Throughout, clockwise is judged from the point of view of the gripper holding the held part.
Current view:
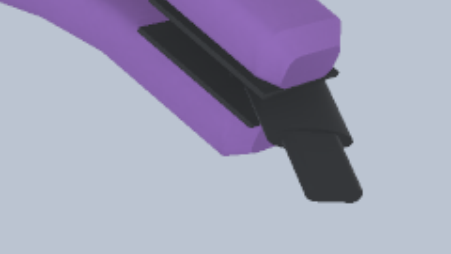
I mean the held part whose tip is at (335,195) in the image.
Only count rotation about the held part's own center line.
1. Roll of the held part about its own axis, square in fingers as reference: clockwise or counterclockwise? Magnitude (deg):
clockwise, 7 deg
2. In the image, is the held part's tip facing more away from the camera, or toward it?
toward
